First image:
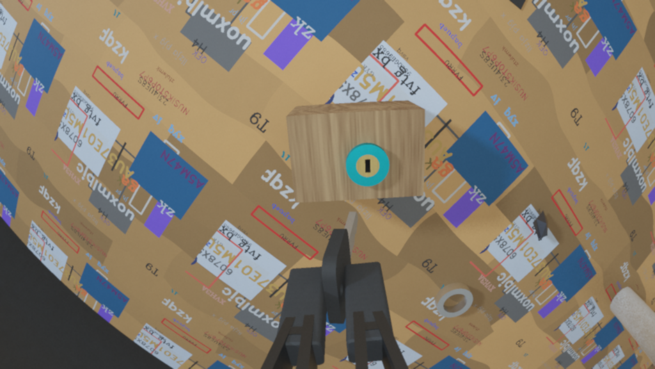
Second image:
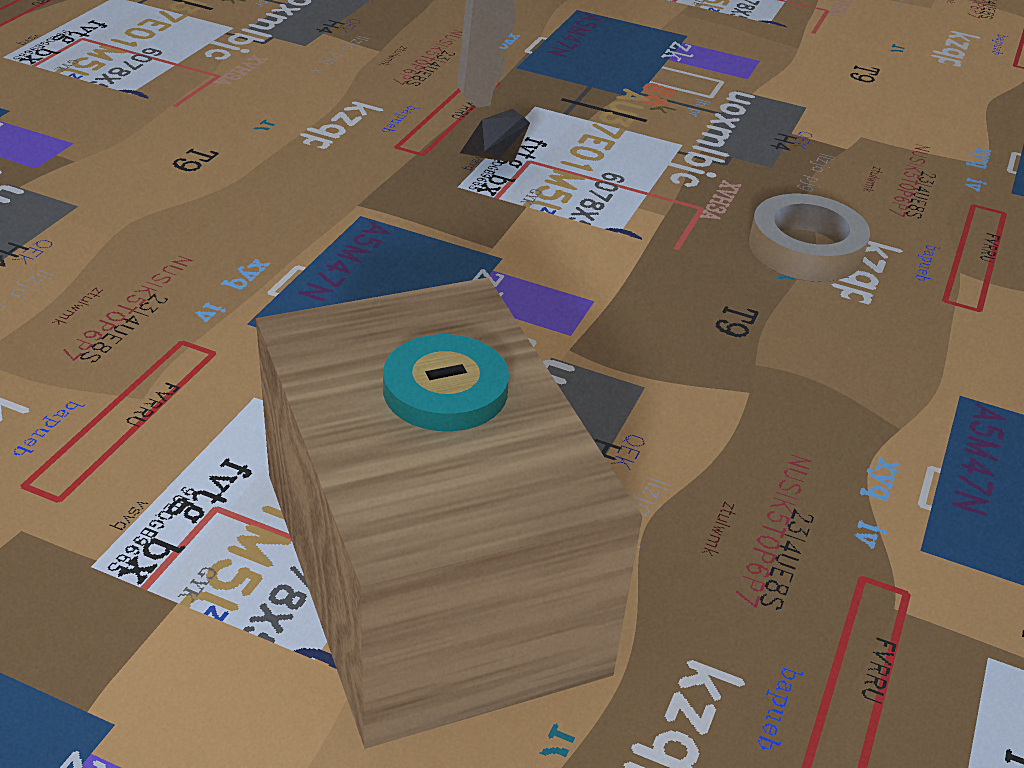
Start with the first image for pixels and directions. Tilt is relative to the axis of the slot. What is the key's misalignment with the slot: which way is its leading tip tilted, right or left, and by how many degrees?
Right, 9.1 degrees
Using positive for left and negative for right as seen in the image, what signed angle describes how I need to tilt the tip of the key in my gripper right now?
9.1°
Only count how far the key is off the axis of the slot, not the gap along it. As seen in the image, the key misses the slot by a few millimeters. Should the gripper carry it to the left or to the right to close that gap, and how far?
To the right, 11.0 mm
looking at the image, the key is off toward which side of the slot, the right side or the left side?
the left side
